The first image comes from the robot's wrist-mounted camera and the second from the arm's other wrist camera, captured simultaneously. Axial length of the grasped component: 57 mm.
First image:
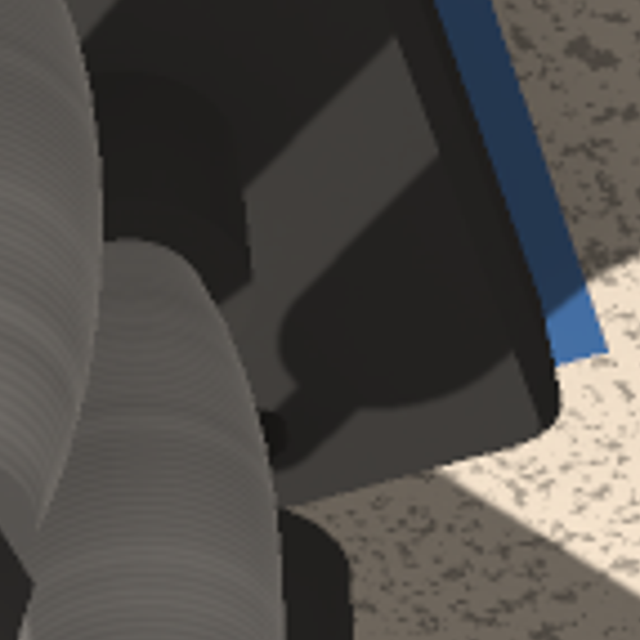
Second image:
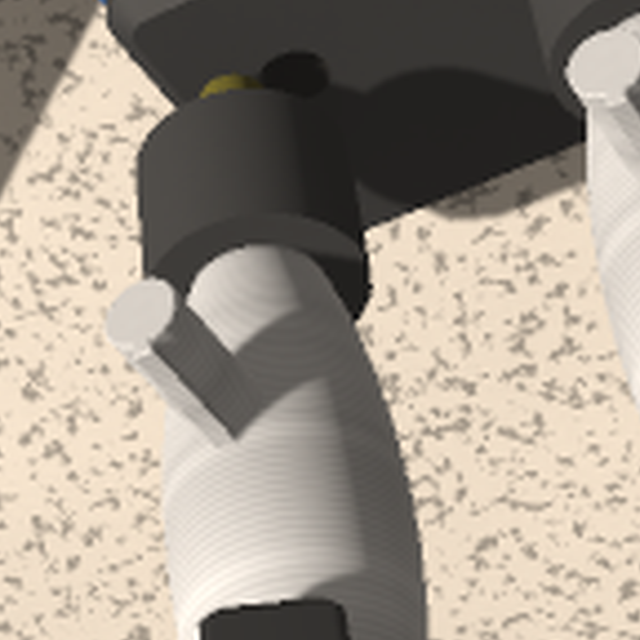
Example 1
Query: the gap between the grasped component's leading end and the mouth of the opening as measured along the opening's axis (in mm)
2 mm
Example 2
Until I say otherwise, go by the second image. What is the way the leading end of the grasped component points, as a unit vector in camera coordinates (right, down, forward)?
[-0.04, -0.65, 0.76]
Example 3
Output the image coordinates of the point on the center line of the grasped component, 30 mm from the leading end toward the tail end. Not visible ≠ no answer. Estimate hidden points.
(287, 510)
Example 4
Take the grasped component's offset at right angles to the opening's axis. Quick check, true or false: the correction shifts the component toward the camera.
False
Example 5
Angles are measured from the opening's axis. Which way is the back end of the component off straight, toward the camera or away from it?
Toward the camera, by 4°.
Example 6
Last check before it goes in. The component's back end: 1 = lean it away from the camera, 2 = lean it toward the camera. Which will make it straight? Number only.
1
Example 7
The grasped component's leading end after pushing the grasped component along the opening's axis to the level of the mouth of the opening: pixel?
(230, 78)
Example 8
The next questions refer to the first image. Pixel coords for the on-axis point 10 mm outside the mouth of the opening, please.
(265, 569)
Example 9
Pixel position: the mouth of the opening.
(253, 436)
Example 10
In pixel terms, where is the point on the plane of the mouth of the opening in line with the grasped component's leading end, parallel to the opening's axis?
(238, 482)
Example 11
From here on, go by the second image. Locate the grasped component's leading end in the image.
(233, 98)
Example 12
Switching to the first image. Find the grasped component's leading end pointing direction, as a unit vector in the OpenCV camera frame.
[0.06, -0.71, 0.70]
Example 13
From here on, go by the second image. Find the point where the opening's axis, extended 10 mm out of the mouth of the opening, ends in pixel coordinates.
(314, 203)
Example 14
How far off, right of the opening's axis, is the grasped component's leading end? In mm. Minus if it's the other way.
-4
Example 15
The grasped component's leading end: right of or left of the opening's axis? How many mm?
Left, 4 mm
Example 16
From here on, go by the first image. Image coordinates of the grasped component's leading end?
(239, 503)
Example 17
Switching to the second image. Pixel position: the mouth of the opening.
(295, 76)
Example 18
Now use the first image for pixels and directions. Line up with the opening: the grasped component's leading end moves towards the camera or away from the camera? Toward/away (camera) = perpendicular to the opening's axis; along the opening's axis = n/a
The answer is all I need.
Towards
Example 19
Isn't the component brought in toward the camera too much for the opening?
No
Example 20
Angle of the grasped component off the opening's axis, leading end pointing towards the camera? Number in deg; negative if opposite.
-1
